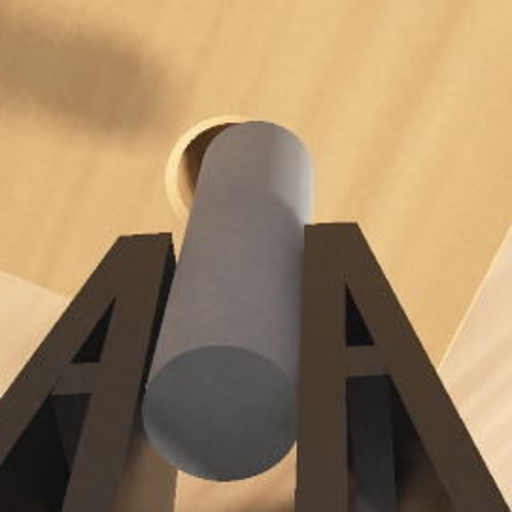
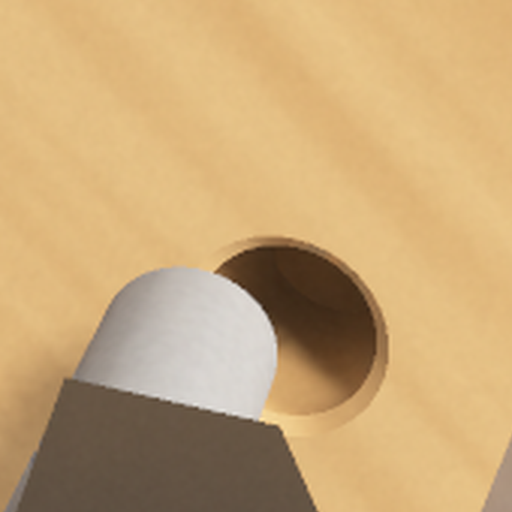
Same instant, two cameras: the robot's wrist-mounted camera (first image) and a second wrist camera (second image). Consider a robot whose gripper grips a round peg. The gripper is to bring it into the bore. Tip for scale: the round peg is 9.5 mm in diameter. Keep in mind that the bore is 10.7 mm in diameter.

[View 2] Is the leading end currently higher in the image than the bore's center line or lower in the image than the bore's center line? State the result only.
higher
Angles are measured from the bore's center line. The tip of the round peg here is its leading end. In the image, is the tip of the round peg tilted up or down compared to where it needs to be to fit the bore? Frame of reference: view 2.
up
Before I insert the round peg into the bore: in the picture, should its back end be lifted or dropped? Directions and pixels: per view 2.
Lifted
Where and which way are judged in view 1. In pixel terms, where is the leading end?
(257, 173)
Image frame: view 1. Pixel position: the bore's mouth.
(234, 181)
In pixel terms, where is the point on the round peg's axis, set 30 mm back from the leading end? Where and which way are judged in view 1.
(232, 345)
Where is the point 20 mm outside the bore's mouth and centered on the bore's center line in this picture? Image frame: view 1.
(220, 251)
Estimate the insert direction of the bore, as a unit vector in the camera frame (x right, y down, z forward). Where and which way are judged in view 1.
[-0.06, -0.33, 0.94]
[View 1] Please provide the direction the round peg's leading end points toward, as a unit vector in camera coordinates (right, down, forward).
[-0.04, -0.43, 0.90]
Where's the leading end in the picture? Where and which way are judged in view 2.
(189, 347)
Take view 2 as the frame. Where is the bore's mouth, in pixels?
(282, 338)
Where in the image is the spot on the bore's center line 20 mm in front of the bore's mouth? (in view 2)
(175, 507)
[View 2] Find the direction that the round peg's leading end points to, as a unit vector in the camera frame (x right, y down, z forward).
[0.13, -0.54, 0.83]
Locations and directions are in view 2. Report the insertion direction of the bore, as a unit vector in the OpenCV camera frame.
[0.22, -0.48, 0.85]
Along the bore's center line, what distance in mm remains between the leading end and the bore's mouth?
10 mm
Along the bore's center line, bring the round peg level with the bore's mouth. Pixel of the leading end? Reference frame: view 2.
(241, 274)
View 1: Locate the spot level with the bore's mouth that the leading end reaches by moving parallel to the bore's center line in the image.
(262, 144)
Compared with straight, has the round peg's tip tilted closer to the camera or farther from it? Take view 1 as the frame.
Closer to the camera.
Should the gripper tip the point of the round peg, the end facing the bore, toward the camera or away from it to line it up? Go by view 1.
Away from it
